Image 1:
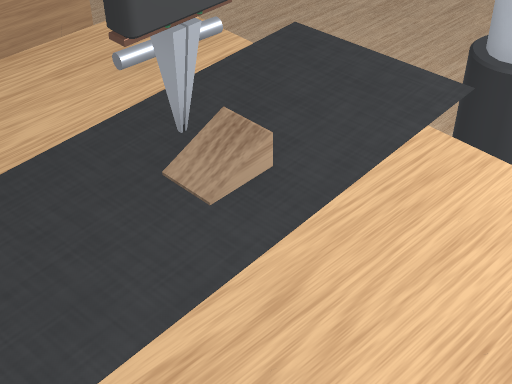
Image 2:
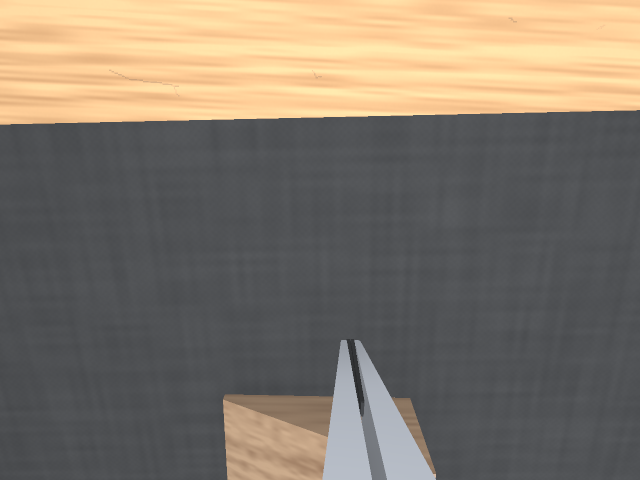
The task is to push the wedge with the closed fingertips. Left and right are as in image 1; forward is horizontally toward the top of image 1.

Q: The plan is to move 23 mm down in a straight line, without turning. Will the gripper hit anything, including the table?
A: Yes
